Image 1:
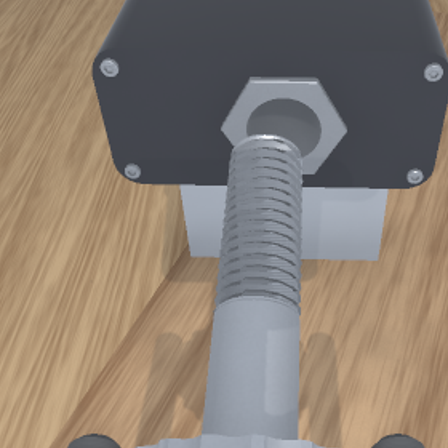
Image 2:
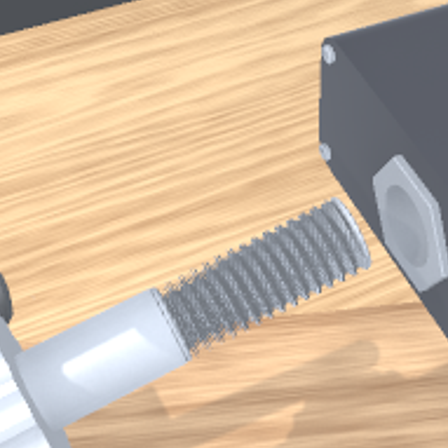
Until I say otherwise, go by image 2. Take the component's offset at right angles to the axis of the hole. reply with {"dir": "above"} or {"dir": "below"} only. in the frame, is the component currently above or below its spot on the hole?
{"dir": "above"}

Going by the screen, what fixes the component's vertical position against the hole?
Bring it lower

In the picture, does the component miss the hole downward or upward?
It misses upward in the picture.

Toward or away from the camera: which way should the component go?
Toward the camera

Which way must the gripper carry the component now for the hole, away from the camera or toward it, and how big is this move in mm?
Toward the camera, 2.8 mm.

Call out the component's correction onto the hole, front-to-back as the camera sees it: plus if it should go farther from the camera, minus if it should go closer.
-2.8 mm

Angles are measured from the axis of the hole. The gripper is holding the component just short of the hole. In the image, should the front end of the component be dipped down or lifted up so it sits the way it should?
down

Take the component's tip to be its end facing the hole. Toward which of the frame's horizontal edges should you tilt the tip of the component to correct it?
Toward the bottom edge

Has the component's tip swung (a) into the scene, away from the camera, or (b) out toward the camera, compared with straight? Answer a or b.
b

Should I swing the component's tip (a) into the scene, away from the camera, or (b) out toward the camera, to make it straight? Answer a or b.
a

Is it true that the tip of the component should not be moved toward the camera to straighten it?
Yes
